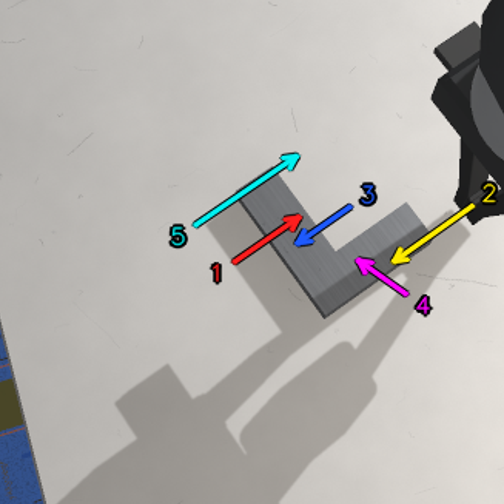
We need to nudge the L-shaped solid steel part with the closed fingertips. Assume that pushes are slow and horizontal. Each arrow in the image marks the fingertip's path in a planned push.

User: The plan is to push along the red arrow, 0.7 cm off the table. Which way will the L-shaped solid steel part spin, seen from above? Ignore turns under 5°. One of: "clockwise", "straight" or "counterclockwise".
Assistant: clockwise
